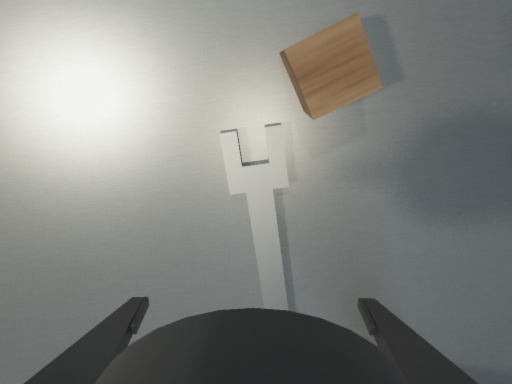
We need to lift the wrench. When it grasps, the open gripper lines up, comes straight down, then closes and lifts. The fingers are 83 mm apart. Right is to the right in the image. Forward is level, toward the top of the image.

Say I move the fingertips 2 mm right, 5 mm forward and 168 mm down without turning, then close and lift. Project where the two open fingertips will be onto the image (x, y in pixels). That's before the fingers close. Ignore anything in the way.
[208, 170] and [305, 170]

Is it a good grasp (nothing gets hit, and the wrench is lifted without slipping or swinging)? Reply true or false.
false
